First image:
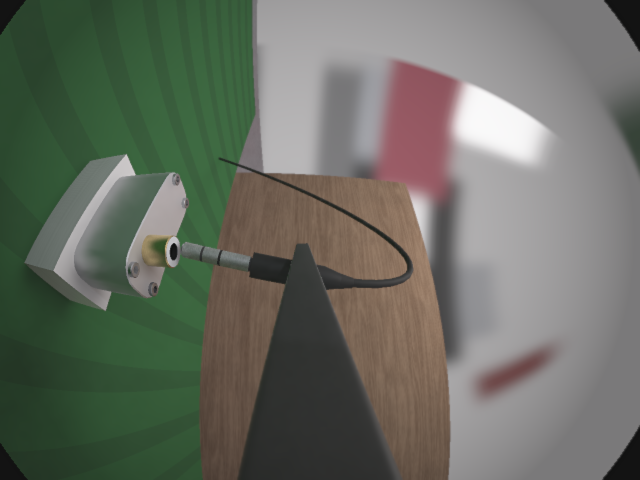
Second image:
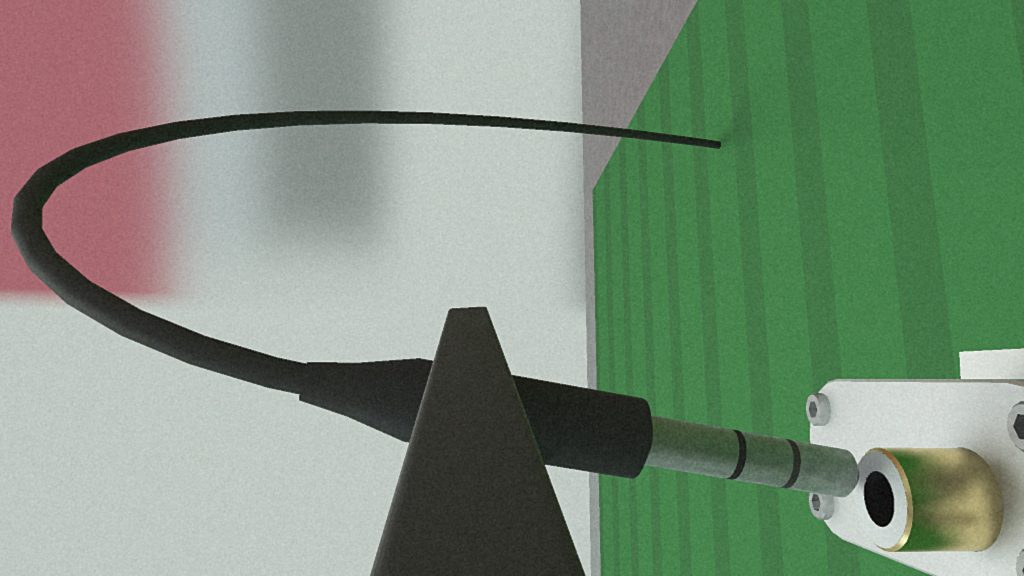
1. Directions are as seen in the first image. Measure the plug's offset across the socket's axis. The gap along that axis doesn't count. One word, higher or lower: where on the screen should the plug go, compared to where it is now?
lower
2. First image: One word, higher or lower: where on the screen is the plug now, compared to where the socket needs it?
higher
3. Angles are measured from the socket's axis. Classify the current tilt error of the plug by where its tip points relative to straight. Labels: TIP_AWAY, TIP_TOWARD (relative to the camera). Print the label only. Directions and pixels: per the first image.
TIP_TOWARD
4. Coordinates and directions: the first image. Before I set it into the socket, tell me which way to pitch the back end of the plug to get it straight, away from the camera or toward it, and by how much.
Toward the camera by 5°
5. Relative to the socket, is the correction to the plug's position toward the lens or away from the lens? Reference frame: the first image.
Toward the lens
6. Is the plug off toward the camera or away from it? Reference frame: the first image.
away
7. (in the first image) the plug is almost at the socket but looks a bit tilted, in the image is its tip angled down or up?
its tip is angled up.
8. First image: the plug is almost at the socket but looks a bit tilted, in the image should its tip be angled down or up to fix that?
its tip should be angled down.
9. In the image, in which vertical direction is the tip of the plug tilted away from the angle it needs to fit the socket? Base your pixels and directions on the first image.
Up
